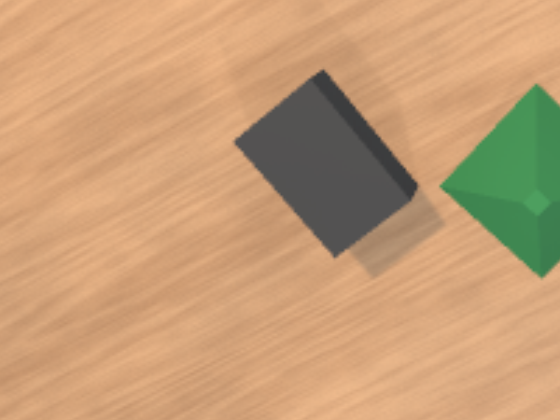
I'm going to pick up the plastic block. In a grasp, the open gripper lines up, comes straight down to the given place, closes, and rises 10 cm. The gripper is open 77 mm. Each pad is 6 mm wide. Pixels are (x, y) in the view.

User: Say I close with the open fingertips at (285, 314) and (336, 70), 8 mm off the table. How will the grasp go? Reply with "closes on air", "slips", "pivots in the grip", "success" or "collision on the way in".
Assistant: success
